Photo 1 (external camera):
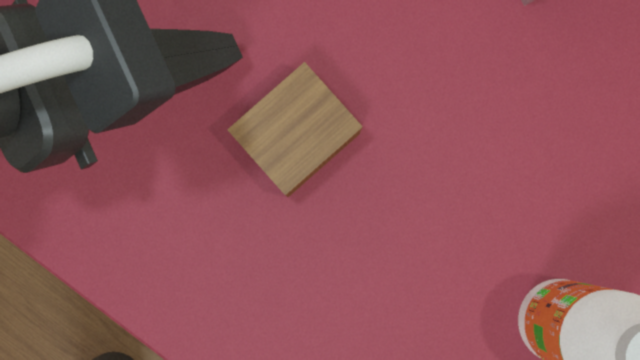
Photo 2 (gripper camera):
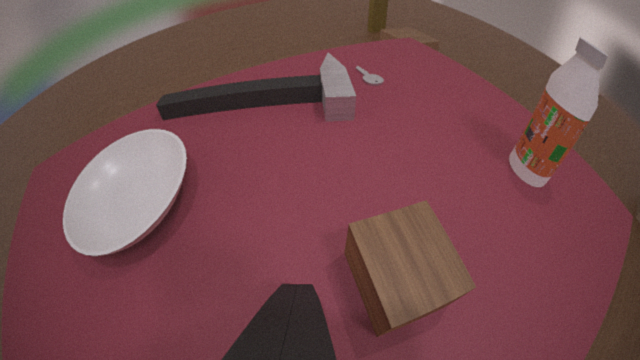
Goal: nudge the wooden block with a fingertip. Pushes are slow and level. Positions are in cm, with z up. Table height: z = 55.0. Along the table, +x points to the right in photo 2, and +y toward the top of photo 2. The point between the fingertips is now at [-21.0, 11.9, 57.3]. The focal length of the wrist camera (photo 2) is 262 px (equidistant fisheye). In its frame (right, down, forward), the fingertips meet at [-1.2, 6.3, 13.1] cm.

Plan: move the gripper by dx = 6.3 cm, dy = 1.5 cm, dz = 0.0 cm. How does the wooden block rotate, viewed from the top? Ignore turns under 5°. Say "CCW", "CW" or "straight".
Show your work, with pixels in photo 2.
The push goes from [298, 296] to [409, 267].
In photo 2, it goes mostly right.
The center of mass is at [403, 270].
The push's line passes through the center of mass.
Pushing right, through the center of mass, slides it with almost no turn.
Answer: straight
